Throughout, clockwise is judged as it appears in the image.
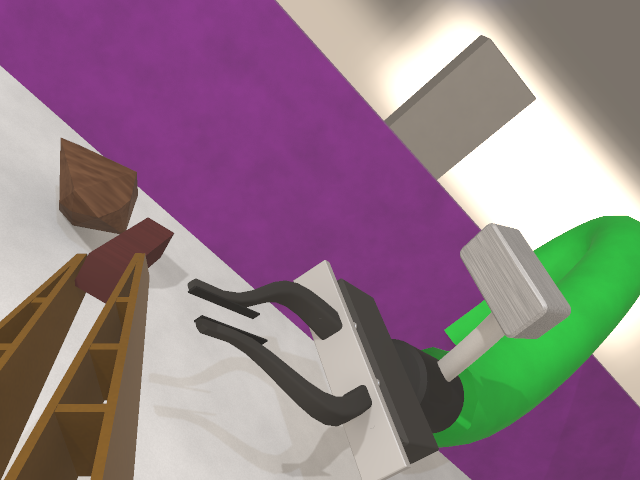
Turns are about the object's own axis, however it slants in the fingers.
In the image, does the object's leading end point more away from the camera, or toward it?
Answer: Away
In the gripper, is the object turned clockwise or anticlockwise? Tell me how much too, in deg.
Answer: Clockwise, 32°
